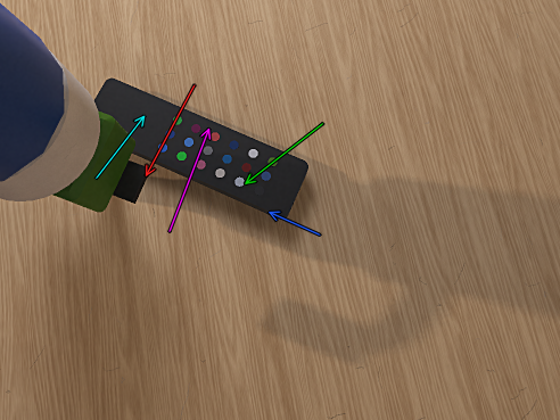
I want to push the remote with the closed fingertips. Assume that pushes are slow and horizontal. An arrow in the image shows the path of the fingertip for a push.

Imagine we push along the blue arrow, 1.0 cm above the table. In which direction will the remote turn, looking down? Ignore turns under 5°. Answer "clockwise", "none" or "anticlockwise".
none
